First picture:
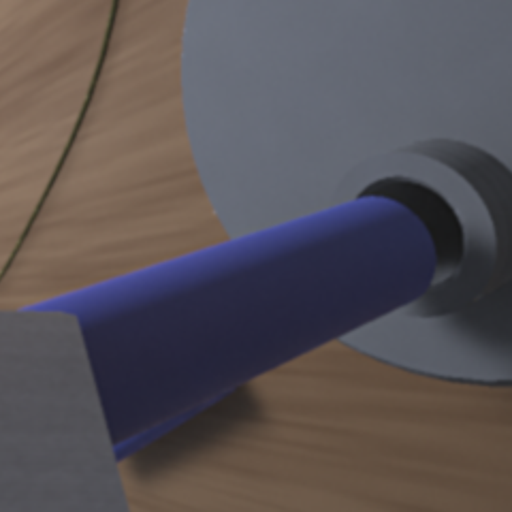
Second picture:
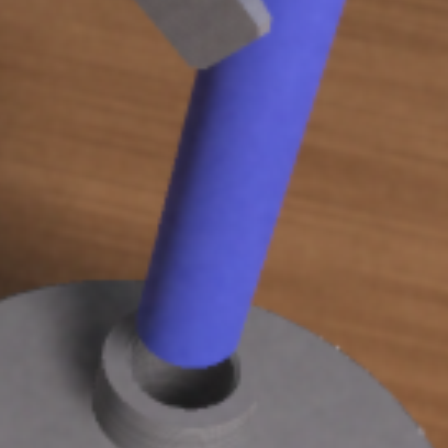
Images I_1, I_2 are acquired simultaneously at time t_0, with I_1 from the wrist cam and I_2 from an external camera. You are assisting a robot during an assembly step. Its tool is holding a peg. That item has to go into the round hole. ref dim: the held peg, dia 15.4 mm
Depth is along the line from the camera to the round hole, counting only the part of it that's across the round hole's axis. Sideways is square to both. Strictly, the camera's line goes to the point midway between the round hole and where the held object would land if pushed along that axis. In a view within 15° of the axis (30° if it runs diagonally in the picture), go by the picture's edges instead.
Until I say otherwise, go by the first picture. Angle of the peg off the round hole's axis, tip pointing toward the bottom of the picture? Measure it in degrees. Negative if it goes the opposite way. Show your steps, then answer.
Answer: Tip at x=378, y=252
30 mm back along its center line: x=228, y=312
If it were straight, that would be at x=227, y=318
The difference has a component of 5.3 px toward the top of the picture
At about 8.95 px/mm, that's 5.3 / 8.95 = 0.6 mm
Its rear end leans asin(0.6 / 30) = 1° that way, so its tip points toward the bottom of the picture
Answer: 1

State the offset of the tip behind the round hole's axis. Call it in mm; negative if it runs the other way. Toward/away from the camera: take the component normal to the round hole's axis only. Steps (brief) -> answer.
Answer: The first picture: tip at x=378, y=252, round hole at x=403, y=235
The second picture: tip at x=188, y=326, round hole at x=183, y=363
Let g be the gap along the axis, d the offset away from the first picture's camera, and s the offset downward in the first picture
s ≈ 0.6 mm
In the first picture it looks 3.8 mm out along the axis: 0.56 g + 0.83 d = 3.8
In the second picture it looks -0.9 mm across the axis (right is positive): 0.94 d - 0.33 s = -0.9
Solving: g = 7.9 mm, d = -0.7 mm
Answer: -0.7

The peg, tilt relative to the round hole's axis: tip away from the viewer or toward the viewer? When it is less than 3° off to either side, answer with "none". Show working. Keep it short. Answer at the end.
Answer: Tip at x=378, y=252
30 mm back along its center line: x=228, y=312
If it were straight, that would be at x=227, y=318
The difference has a component of 3.9 px toward the viewer
At about 6.01 px/mm, that's 3.9 / 6.01 = 0.6 mm
Its rear end leans asin(0.6 / 30) = 1° that way, so its tip points away from the viewer
Answer: none
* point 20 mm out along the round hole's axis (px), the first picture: x=316, y=273
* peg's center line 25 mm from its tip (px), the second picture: x=220, y=211
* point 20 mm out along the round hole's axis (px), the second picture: x=210, y=274
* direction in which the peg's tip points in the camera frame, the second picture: [-0.02, 0.55, 0.84]
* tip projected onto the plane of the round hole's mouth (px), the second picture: x=177, y=360
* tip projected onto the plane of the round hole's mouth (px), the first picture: x=410, y=237
